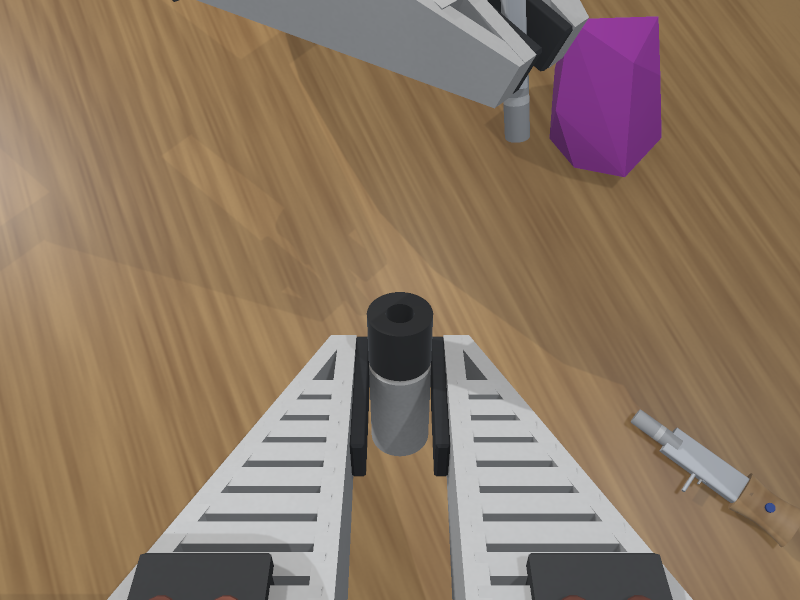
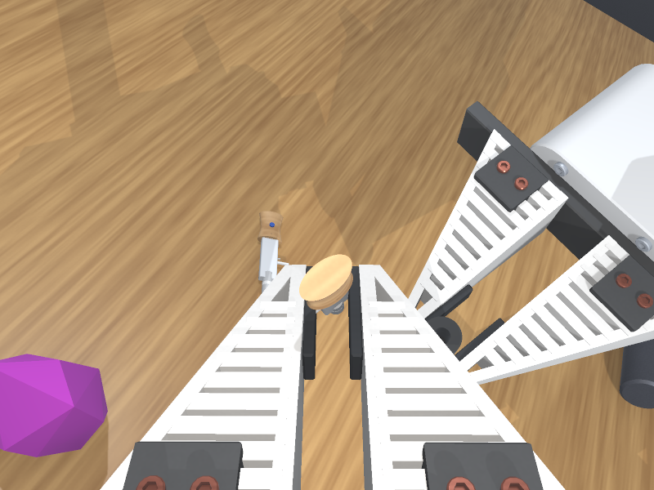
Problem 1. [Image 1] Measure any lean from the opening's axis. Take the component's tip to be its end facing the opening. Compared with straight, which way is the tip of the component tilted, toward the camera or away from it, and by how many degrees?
Toward the camera, 4.4°
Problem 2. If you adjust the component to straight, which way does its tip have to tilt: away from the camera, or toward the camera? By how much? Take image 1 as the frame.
Away from the camera, 4.4 degrees
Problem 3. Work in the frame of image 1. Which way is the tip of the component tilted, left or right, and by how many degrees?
Right, 7.7 degrees
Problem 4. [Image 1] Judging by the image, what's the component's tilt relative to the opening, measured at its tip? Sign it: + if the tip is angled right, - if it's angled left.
7.7°
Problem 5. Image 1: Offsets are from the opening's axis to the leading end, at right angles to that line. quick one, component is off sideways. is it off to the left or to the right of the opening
to the right
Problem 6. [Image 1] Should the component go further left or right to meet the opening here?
left
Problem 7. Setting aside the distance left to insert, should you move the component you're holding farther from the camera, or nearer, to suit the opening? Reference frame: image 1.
Nearer
